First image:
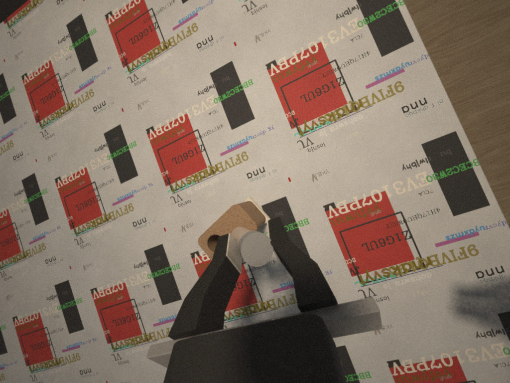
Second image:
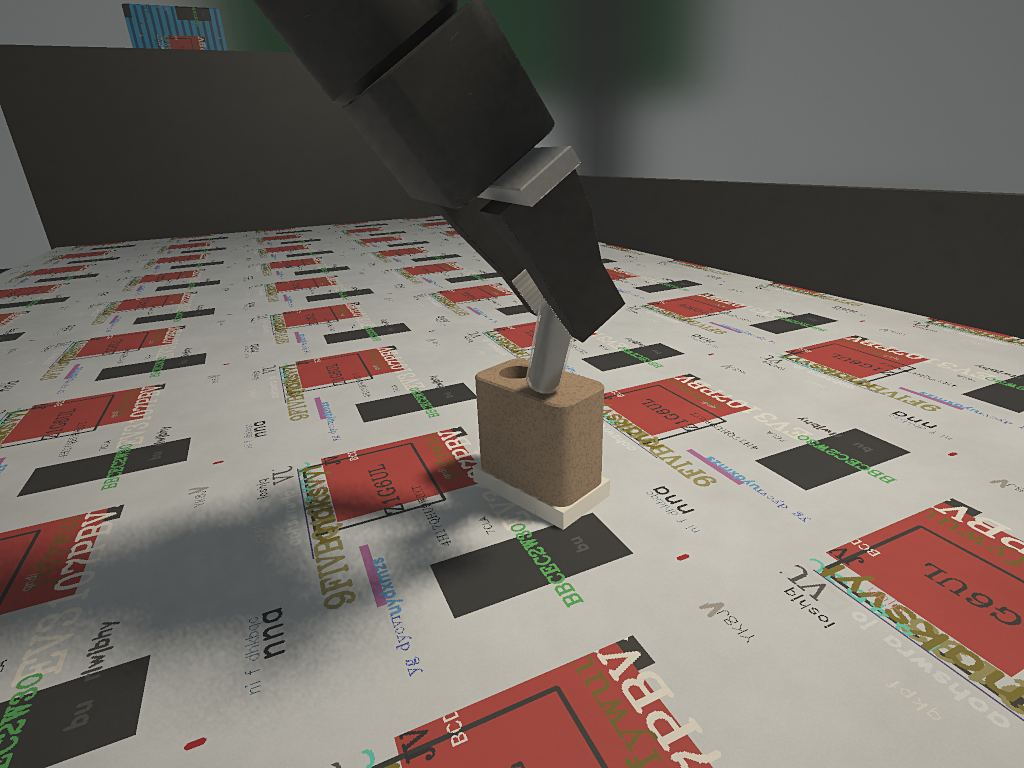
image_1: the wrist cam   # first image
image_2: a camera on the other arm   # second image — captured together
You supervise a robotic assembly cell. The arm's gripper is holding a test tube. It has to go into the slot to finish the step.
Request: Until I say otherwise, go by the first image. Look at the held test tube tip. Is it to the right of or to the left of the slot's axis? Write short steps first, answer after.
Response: Tip at (239, 235), slot at (215, 243)
Gap along the axis ≈ 5.6 mm
Pushed straight in, it lands at (241, 234)
Its miss has a component of 25.8 px to the right
Scale that way ≈ 0.88 px/mm
Offset = 25.8 / 0.88 = 29.3 mm
So: right
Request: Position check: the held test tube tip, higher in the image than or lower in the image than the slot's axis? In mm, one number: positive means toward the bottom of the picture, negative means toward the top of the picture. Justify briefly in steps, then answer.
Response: Tip at (239, 235), slot at (215, 243)
Gap along the axis ≈ 5.6 mm
Pushed straight in, it lands at (241, 234)
Its miss has a component of 11.1 px toward the top of the picture
Scale that way ≈ 0.92 px/mm
Offset = 11.1 / 0.92 = 12.1 mm
So: -12.1
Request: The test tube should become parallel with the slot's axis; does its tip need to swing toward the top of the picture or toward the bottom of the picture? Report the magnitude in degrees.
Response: 7° up
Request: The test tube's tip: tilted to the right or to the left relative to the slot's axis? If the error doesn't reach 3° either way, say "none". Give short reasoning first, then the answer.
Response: Tip at (239, 235)
50 mm back along its center line: (248, 242)
If it were straight, that would be at (221, 250)
The difference has a component of 25.5 px to the right
At about 1.21 px/mm, that's 25.5 / 1.21 = 21.1 mm
Its rear end leans asin(21.1 / 50) = 25° that way, so its tip points to the left
So: left
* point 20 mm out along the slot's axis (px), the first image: (207, 249)
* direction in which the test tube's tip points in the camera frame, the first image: [-0.22, 0.10, 0.97]
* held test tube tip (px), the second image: (543, 381)
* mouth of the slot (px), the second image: (516, 371)
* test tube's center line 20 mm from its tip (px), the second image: (550, 352)
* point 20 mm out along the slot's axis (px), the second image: (515, 336)
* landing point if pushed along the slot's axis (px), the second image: (543, 391)
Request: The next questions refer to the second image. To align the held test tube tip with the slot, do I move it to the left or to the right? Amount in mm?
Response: 14.0 mm left
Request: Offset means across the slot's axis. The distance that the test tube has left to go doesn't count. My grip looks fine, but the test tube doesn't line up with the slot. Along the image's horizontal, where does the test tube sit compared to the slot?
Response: To the right of it.
